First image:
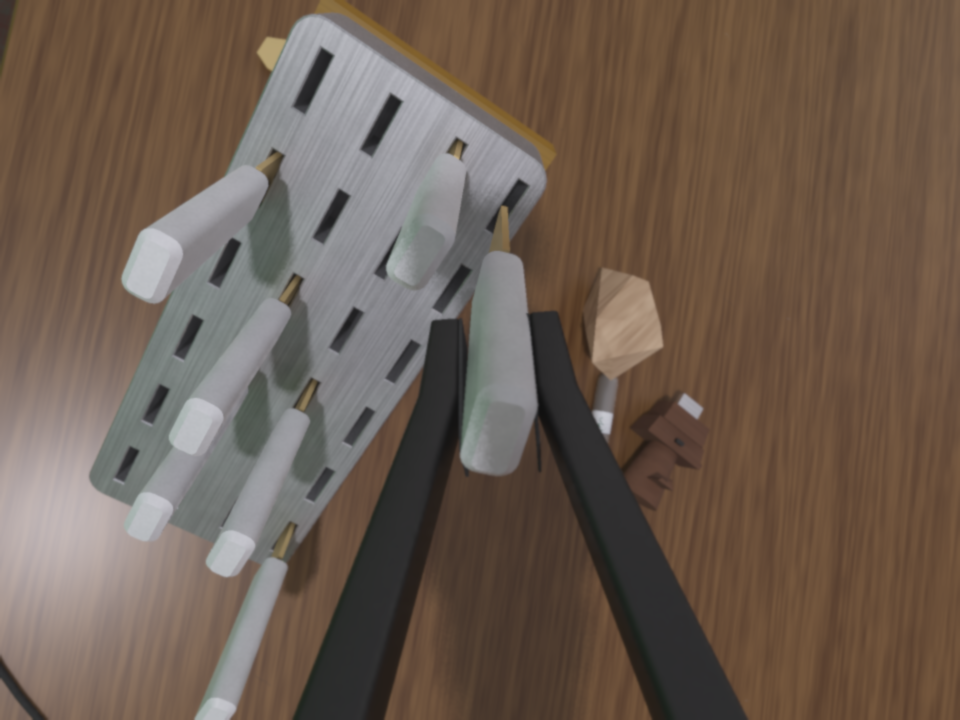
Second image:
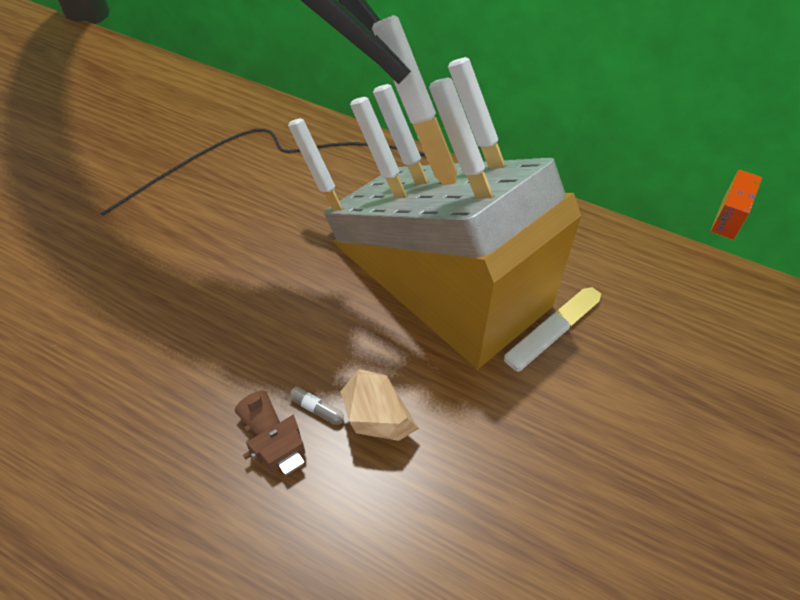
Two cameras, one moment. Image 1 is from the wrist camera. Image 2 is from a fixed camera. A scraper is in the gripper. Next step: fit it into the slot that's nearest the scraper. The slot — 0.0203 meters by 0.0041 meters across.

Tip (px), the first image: [496, 227]
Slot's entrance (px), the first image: [506, 208]
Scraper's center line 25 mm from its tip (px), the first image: [496, 254]
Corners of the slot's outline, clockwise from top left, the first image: [518, 179], [528, 186], [495, 235], [485, 229]
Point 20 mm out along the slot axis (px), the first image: [507, 225]
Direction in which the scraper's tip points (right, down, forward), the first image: [0.02, -0.47, 0.88]
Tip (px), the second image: [449, 184]
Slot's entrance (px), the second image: [459, 213]
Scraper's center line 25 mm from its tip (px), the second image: [436, 150]
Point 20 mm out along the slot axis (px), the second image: [449, 187]
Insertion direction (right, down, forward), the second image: [0.39, 0.83, 0.39]
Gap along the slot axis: 21 mm
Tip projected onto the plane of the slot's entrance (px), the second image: [460, 211]
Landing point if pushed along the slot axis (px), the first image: [496, 208]
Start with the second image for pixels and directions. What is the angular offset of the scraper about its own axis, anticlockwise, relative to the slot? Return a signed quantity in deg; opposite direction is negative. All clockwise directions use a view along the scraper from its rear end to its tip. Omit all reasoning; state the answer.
19
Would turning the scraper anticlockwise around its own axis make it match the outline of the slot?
No
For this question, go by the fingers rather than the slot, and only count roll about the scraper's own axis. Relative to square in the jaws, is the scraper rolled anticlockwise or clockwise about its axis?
Clockwise
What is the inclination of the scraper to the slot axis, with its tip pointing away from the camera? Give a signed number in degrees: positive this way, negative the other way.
0
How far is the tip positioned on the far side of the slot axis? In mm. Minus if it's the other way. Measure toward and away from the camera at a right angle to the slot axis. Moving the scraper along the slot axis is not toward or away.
3
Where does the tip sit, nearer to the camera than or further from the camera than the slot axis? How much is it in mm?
3 mm further
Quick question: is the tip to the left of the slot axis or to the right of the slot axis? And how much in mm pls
1 mm right
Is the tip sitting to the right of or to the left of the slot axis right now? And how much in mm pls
1 mm right
